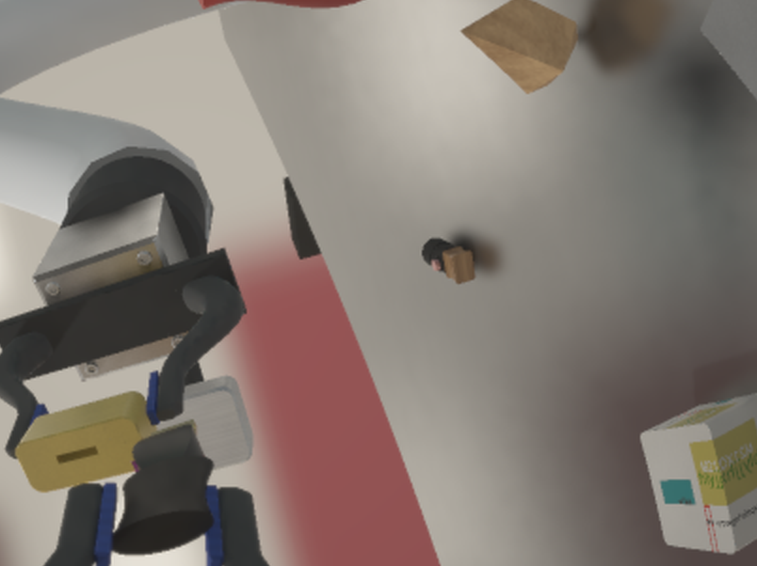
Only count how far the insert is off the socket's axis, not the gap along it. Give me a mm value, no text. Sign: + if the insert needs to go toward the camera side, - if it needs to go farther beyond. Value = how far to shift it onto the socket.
-17.7
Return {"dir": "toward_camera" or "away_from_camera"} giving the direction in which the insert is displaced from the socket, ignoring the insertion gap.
{"dir": "toward_camera"}
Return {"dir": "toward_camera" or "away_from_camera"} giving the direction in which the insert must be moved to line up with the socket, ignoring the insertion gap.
{"dir": "away_from_camera"}
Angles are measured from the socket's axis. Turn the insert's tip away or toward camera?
toward
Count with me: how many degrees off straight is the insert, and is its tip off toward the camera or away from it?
2 degrees, away from the camera.
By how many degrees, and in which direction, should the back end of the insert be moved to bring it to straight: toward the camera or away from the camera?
2°, away from the camera
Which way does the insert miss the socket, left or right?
right
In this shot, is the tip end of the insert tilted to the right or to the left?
It's tilted to the left.
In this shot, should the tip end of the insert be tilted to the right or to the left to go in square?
It should be tilted to the right.
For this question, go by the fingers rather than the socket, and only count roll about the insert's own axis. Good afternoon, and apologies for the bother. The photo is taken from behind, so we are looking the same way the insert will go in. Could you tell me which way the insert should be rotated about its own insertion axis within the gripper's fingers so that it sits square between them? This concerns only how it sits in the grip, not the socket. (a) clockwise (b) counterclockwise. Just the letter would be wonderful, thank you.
a
